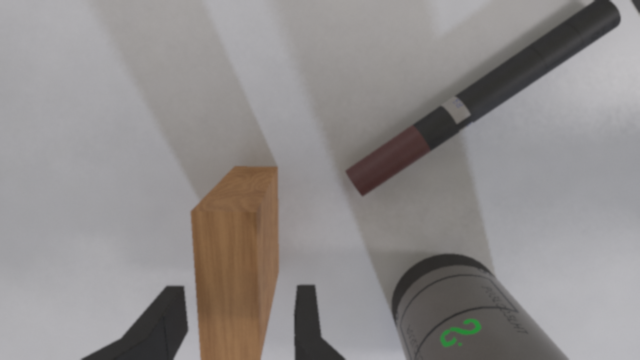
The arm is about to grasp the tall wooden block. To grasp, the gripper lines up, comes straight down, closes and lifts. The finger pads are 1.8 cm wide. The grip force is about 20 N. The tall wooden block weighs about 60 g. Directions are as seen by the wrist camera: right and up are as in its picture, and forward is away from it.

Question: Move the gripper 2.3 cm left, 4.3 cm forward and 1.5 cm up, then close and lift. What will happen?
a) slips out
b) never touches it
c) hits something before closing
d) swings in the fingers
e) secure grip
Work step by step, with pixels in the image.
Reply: Open fingertips: [167, 244] and [252, 244]
Their height above the table: 3.4 cm
Way in: a finger hits the tall wooden block at [233, 266].
Answer: c
